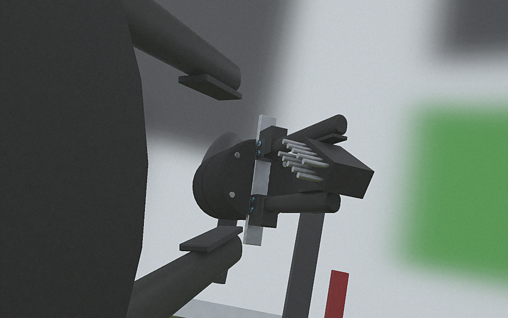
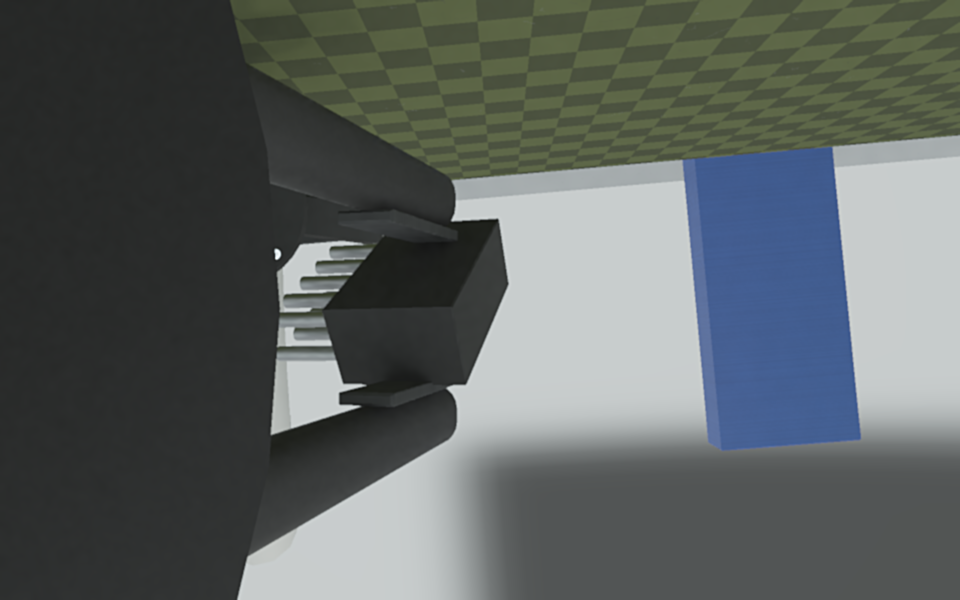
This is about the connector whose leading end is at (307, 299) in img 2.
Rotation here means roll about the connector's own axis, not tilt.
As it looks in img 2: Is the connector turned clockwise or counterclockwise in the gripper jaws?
Counterclockwise

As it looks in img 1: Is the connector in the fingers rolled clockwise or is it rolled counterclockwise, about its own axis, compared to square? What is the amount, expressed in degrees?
29 degrees clockwise

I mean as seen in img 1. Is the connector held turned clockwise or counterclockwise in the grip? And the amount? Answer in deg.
29 degrees clockwise

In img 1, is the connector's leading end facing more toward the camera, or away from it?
Toward

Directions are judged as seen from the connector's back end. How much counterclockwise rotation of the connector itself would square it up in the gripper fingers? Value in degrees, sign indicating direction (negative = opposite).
-29
